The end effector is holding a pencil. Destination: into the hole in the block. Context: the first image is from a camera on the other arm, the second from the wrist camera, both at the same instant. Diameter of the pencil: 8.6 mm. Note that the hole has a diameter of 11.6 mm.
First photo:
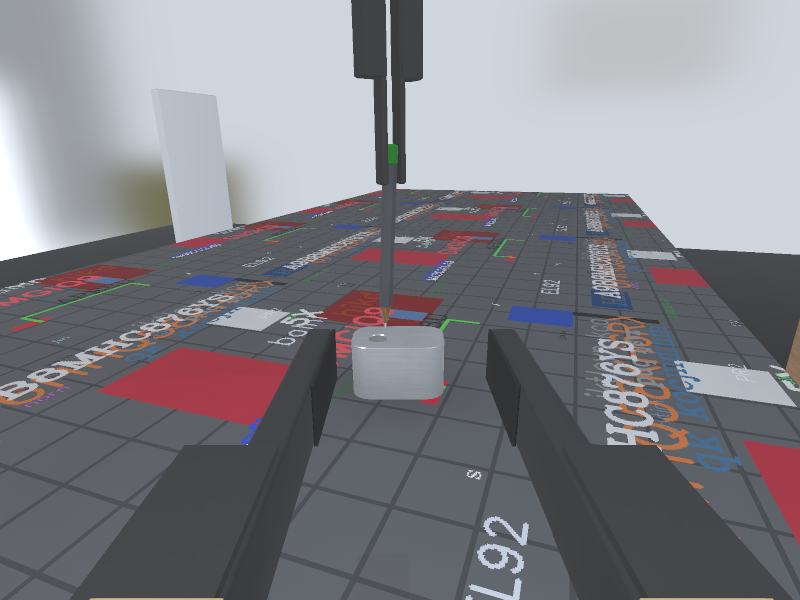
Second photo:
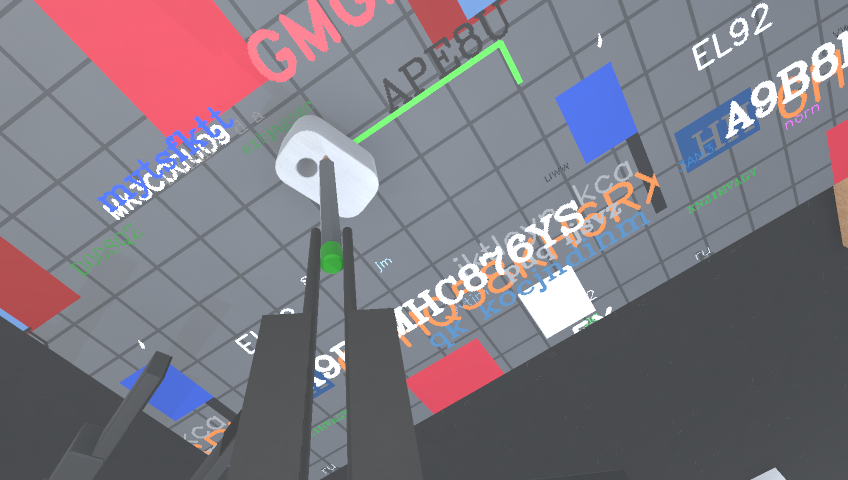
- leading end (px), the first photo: [385, 327]
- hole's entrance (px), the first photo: [378, 338]
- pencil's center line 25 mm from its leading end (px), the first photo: [386, 291]
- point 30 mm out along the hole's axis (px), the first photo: [376, 293]
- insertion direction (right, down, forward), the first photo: [0.01, 0.95, 0.32]
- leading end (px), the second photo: [325, 155]
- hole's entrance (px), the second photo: [307, 168]
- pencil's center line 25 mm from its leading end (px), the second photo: [326, 171]
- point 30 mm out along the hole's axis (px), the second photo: [304, 188]
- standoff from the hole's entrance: 1.7 mm
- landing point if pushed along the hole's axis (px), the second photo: [325, 154]
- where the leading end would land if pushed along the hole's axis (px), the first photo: [385, 330]
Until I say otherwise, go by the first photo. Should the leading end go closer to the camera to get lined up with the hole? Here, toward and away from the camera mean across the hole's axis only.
yes
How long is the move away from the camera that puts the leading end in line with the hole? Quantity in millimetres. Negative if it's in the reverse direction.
-12.9
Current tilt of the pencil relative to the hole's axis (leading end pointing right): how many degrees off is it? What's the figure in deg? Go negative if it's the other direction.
-3
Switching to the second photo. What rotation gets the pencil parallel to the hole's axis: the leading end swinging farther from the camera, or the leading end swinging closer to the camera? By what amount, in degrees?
1° farther
